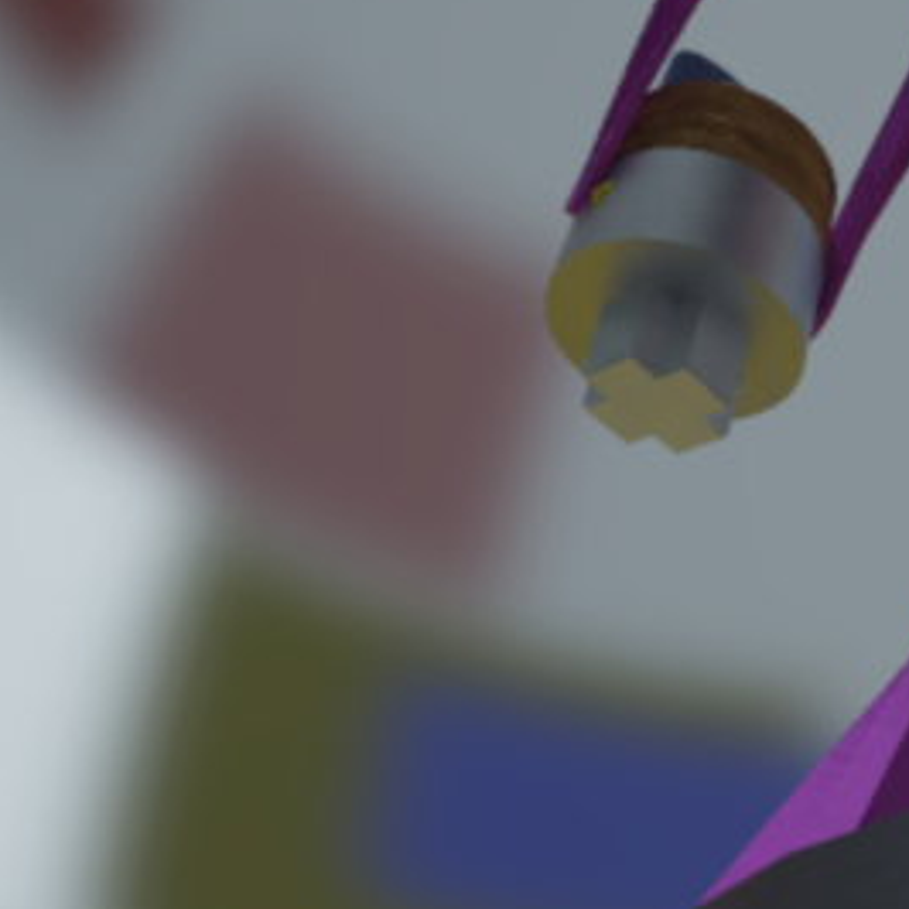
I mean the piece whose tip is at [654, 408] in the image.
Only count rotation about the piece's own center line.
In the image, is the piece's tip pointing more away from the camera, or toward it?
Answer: toward

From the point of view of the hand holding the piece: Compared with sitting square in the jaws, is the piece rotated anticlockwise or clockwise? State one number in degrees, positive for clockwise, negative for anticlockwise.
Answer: -20

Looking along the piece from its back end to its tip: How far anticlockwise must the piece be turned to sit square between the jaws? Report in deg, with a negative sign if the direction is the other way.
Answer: -20

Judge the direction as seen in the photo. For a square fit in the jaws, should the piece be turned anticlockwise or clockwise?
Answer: anticlockwise

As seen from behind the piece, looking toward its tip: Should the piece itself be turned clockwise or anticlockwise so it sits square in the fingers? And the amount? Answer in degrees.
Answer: clockwise, 20 degrees
